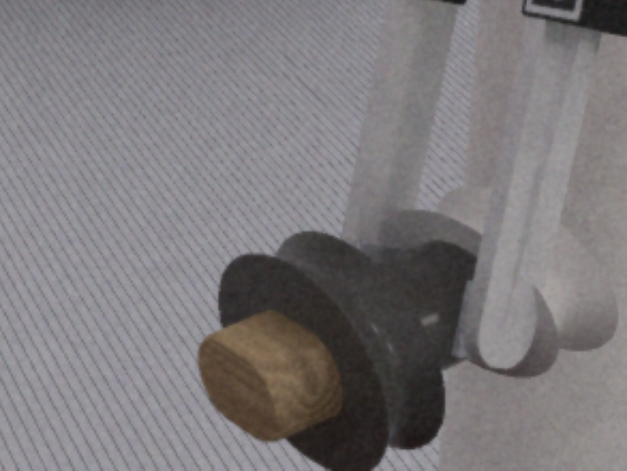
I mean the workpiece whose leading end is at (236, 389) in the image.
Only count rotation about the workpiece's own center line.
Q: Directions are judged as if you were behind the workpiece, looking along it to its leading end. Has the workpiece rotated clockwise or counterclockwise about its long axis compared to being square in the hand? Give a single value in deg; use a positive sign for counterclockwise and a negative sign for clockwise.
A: 5.5

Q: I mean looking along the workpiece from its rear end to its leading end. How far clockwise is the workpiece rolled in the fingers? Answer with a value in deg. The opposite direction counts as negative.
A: -5.5
